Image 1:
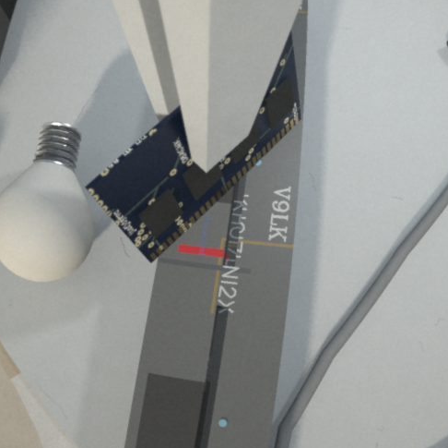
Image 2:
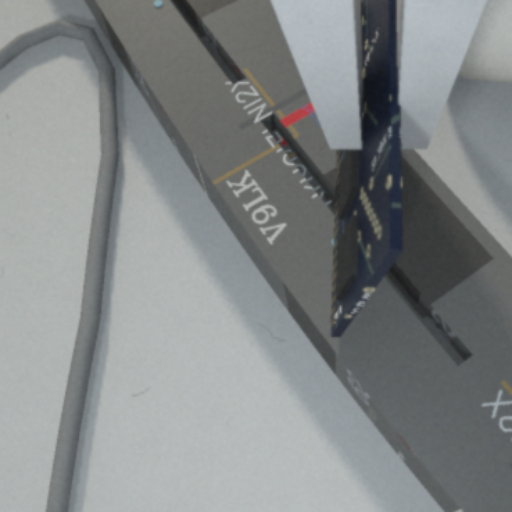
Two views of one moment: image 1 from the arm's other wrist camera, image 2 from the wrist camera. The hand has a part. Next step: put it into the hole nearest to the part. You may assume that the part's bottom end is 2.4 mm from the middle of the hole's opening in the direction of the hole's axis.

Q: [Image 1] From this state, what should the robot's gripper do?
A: Tilt the part's tail end 6 deg to the right and 10 deg nearer to the camera, pivoting on its bottom. Turn it 37 deg anticlockwise, as seen from its tail end. Move the part 4.7 mm to the right and 8.3 mm further from the camera. Then slide it straight in.
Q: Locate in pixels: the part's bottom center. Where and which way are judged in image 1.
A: (229, 187)
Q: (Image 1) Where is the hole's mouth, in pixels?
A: (242, 161)
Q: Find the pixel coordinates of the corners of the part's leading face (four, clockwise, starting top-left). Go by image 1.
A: (150, 257), (295, 119), (299, 121), (154, 261)
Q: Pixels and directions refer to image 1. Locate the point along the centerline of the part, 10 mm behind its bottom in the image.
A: (222, 168)
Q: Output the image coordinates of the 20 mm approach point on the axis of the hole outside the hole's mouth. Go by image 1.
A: (239, 128)
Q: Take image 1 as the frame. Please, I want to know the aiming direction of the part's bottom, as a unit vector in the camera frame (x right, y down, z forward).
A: [0.22, 0.60, 0.77]
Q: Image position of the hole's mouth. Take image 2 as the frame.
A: (357, 230)
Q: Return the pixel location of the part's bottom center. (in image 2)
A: (339, 180)
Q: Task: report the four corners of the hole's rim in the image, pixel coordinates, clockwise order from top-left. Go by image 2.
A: (260, 120), (273, 112), (472, 355), (458, 366)
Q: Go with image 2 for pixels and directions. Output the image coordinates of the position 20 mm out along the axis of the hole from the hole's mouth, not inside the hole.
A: (360, 174)
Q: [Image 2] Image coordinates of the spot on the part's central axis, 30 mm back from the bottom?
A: (377, 89)
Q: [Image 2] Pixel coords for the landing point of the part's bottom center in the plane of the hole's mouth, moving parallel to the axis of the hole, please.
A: (339, 187)
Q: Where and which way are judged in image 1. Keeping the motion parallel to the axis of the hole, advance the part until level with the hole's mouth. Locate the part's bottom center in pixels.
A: (229, 190)
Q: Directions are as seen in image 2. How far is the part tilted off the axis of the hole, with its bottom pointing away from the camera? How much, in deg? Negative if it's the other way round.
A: 2
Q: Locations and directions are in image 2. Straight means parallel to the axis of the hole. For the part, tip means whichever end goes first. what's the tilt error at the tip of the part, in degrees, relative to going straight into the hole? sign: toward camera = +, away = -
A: -2°
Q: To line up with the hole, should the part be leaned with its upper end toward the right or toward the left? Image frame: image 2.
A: Its upper end should be leaned toward the left.
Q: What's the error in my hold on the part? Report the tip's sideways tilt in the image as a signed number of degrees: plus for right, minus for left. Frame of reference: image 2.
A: -11°
